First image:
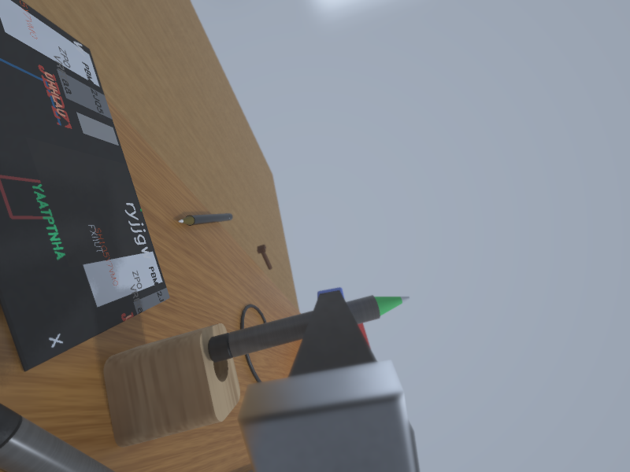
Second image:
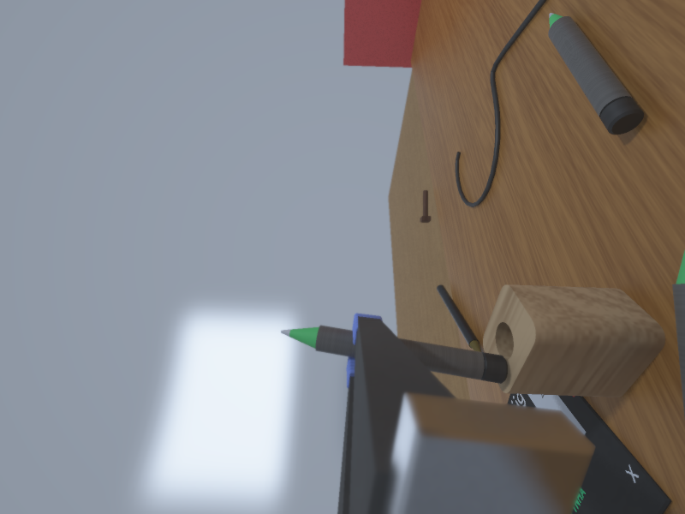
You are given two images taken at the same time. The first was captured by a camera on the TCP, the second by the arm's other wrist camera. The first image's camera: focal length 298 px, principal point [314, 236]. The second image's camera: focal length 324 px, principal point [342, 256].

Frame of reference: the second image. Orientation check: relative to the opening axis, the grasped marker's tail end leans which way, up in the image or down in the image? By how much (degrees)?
7.6 degrees up
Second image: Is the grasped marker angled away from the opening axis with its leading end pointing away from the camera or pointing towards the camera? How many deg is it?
4.2 degrees towards
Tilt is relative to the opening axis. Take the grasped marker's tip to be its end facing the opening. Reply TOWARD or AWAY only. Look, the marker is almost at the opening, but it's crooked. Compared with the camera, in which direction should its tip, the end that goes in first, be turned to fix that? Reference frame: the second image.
AWAY
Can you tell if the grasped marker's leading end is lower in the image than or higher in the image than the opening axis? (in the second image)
lower
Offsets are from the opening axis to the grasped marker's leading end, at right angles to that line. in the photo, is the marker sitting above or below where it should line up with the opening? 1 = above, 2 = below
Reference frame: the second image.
2
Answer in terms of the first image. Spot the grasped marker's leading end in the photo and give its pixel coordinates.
[211, 350]
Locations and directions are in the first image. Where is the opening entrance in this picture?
[221, 364]
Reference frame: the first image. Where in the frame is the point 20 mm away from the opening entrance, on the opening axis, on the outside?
[260, 353]
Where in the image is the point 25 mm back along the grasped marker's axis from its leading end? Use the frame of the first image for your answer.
[265, 335]
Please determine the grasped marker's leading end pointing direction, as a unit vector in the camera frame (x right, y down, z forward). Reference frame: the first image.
[-0.97, 0.23, -0.09]
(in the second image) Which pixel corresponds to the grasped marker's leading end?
[503, 369]
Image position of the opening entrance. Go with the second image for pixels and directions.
[504, 340]
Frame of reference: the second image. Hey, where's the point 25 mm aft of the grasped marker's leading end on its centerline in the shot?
[442, 359]
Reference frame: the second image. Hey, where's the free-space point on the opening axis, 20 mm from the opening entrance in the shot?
[456, 339]
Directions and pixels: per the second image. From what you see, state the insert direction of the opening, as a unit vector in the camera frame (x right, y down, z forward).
[1.00, 0.03, 0.00]
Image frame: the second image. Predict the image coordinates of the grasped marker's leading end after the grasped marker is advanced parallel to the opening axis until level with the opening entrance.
[505, 369]
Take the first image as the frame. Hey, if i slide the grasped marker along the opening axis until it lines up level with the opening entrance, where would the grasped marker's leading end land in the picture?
[209, 350]
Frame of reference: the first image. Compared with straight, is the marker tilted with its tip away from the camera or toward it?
It's tilted with its tip toward the camera.
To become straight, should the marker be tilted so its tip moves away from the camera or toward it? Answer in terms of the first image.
It should be tilted so its tip moves away from the camera.
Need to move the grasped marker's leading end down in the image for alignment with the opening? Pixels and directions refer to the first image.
yes
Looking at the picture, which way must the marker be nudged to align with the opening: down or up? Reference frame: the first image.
Down
